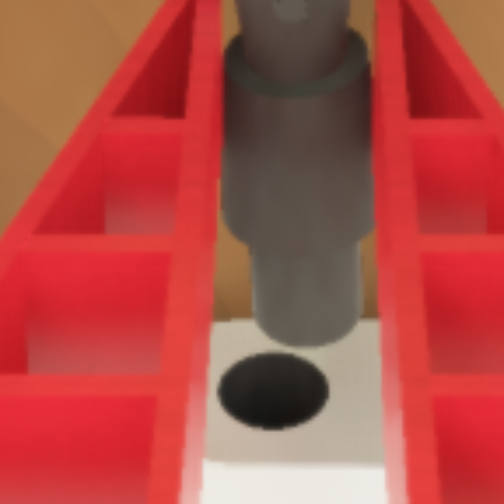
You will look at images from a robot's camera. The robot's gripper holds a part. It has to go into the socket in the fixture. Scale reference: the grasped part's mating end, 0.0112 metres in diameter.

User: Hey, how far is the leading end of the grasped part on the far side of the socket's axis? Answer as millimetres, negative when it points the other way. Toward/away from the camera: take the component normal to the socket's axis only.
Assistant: -1.7
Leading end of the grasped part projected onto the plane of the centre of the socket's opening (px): (307, 401)

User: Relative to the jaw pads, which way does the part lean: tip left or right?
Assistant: Right
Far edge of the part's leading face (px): (308, 278)
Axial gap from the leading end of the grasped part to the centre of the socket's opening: 11.9 mm

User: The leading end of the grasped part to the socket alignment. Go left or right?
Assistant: Left

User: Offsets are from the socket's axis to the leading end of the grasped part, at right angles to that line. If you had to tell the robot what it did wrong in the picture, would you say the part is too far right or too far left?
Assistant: I'd say it's too far right.
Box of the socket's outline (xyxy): [217, 352, 328, 429]
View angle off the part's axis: 49 degrees
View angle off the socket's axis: 48 degrees
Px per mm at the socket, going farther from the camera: 6.7
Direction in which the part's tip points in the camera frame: [0.02, 0.89, 0.46]
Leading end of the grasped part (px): (308, 312)
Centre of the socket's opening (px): (273, 390)

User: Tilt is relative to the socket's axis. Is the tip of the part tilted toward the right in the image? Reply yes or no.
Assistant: yes

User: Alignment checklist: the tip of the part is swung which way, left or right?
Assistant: right
